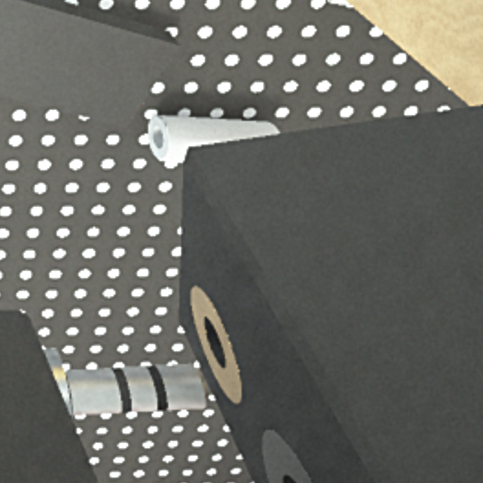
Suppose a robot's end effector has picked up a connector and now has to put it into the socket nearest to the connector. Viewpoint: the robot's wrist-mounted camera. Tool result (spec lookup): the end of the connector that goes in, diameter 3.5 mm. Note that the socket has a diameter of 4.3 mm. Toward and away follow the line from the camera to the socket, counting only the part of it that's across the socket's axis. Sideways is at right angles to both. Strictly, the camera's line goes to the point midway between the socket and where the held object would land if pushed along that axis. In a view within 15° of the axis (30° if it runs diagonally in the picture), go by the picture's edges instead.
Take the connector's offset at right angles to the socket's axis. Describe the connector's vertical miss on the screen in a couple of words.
Too far down

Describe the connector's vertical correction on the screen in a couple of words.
Move it up

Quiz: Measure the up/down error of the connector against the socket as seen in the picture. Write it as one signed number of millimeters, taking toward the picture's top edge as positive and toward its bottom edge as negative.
-3 mm

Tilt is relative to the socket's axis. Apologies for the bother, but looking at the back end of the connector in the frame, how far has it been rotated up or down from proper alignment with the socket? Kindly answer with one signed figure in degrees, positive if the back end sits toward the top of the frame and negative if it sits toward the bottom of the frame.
+3.4°

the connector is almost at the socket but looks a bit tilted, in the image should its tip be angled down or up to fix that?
its tip should be angled up.

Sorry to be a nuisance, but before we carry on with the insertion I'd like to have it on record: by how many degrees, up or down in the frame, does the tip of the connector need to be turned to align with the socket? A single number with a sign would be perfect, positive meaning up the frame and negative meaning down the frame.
+3.4°
